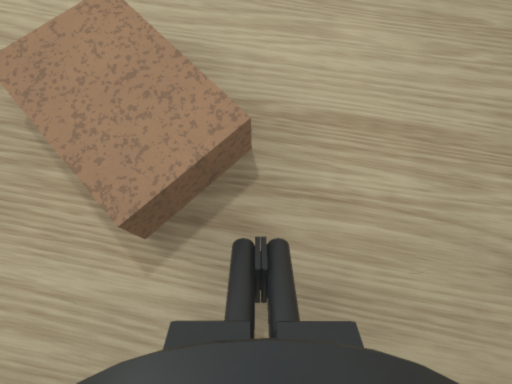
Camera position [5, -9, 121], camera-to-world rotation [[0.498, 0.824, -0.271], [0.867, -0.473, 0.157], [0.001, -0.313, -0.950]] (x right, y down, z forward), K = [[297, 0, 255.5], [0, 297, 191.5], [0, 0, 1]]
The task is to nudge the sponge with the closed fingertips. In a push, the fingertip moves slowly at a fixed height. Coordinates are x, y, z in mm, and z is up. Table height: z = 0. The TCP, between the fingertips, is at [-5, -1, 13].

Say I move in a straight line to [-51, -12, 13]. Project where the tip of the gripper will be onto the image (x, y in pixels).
[179, 164]

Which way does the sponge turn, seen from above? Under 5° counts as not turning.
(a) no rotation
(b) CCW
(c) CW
a
